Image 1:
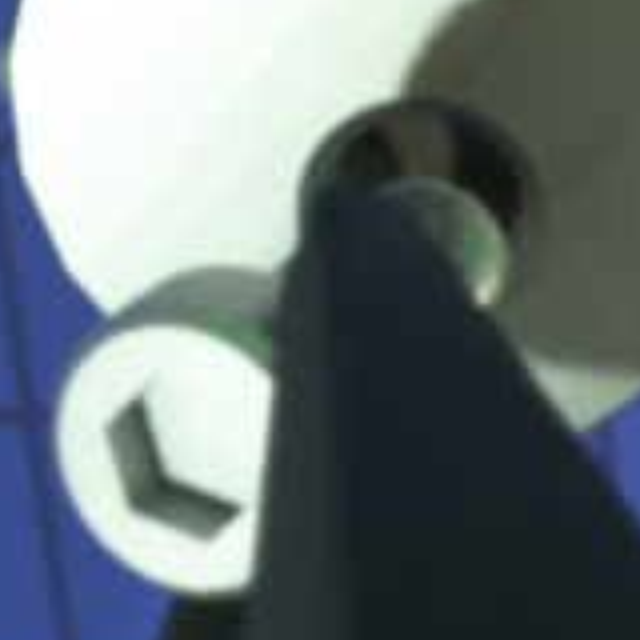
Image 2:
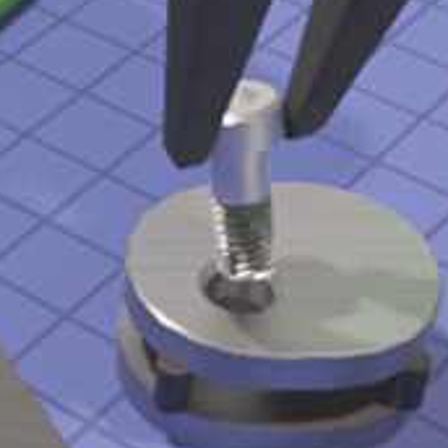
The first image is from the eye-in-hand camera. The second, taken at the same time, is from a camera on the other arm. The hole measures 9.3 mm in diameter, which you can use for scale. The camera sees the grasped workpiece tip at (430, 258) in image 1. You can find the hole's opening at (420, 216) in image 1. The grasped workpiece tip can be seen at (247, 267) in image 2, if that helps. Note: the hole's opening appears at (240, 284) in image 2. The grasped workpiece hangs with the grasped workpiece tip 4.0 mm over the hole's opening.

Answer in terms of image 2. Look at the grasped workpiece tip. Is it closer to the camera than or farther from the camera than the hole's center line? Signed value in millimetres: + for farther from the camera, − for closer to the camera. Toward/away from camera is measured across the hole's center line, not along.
-1

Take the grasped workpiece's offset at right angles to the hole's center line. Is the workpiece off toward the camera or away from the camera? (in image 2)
toward the camera

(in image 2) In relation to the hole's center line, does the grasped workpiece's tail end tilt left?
yes

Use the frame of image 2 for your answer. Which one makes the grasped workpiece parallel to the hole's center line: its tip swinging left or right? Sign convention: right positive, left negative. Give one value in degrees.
-12

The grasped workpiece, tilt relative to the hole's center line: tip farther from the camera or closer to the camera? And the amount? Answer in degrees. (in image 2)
11° closer

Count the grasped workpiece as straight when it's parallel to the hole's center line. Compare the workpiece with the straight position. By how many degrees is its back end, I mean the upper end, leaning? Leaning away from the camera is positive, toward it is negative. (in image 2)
+11°
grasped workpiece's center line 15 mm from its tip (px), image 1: (291, 371)
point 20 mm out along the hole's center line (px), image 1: (362, 397)
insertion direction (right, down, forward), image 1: [0.18, -0.34, 0.92]
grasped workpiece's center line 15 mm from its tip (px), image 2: (239, 167)
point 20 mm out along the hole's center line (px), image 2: (258, 169)
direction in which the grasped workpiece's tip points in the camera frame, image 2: [0.17, 0.90, 0.40]
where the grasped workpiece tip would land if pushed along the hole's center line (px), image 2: (244, 289)
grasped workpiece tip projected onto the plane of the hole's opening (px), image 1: (440, 226)
